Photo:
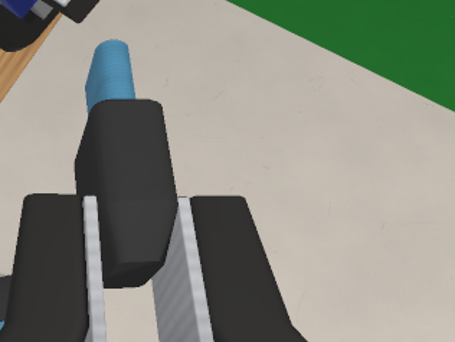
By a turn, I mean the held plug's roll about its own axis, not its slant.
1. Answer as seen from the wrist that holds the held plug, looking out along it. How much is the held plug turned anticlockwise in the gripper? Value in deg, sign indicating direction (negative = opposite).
-3
